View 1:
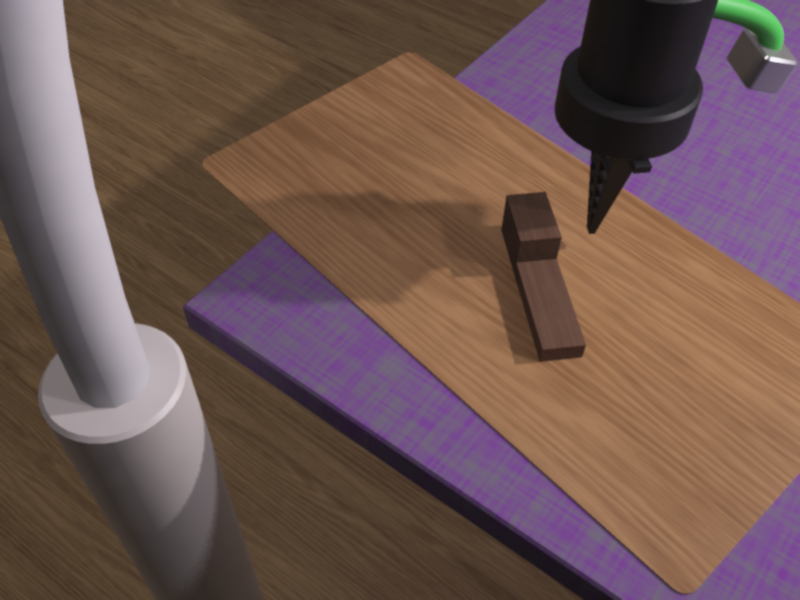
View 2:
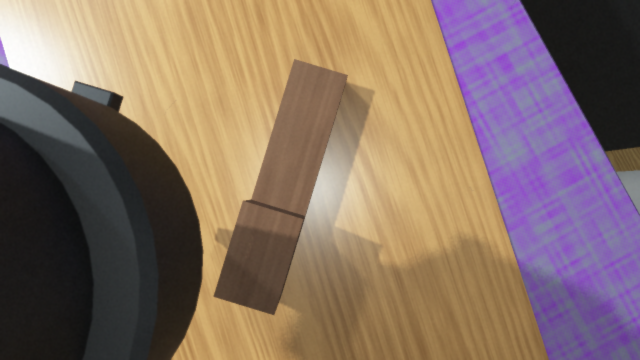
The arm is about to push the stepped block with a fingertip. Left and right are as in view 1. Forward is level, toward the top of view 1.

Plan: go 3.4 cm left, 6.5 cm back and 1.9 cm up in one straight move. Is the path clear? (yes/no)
yes
